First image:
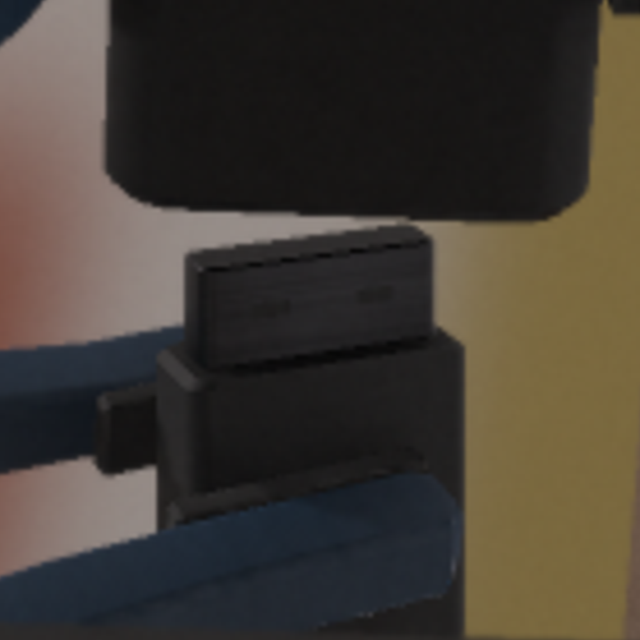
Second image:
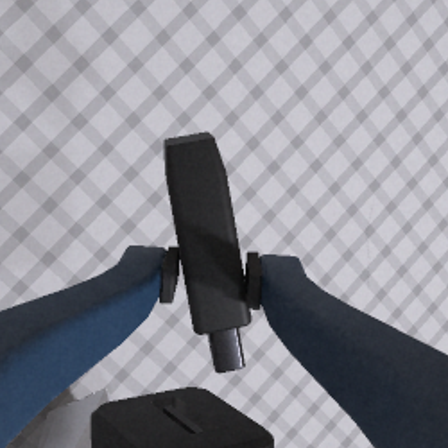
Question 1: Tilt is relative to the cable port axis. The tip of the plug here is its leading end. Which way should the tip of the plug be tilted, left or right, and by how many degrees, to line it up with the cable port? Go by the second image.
Left, 9 degrees
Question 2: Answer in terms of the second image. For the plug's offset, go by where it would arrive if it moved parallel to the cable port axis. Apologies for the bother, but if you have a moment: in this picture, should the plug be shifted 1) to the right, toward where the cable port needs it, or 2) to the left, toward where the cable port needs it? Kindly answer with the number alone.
2
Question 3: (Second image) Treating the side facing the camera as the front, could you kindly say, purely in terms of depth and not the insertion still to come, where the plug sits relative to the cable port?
In front of it
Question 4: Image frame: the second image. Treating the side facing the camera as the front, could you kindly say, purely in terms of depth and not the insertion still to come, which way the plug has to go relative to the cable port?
Toward the back
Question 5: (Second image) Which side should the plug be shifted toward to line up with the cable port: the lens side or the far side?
the far side
